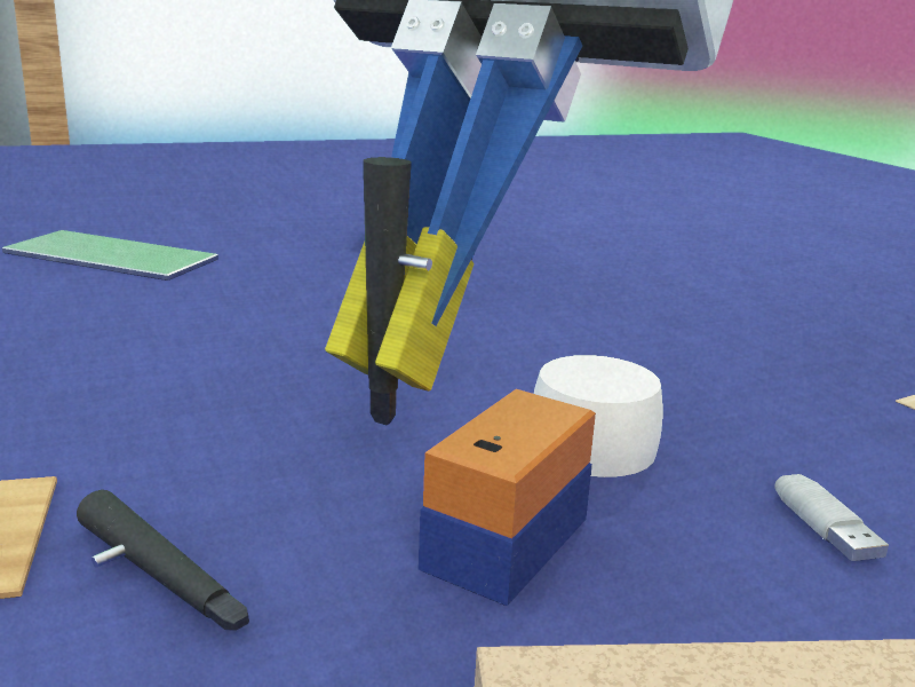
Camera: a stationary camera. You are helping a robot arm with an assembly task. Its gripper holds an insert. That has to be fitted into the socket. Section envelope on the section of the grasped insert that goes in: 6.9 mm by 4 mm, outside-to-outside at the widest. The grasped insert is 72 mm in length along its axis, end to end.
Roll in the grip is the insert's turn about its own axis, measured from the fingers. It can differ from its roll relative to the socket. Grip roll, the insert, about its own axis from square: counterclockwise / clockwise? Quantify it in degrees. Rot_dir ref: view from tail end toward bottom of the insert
0°
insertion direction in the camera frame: [-0.05, 0.93, 0.36]

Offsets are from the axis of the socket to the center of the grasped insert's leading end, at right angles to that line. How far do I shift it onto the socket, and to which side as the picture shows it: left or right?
29.0 mm to the right

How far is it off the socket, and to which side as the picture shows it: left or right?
29.0 mm to the left
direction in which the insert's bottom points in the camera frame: [-0.05, 0.93, 0.36]

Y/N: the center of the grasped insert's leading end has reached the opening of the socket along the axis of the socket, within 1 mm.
yes
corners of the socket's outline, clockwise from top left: (471, 445), (480, 438), (504, 446), (495, 453)
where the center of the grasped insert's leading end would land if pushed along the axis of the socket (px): (382, 423)
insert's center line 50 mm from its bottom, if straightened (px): (385, 248)
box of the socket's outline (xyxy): [471, 438, 504, 453]

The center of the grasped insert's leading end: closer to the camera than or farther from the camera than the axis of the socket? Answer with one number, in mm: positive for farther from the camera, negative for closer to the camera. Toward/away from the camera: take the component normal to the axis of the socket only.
11.3

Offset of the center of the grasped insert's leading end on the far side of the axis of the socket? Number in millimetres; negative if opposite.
11.3
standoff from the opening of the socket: 0.3 mm

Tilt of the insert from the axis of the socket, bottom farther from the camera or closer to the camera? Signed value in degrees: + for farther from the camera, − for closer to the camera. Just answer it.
0
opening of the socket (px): (487, 445)
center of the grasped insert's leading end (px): (382, 421)
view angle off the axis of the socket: 63°
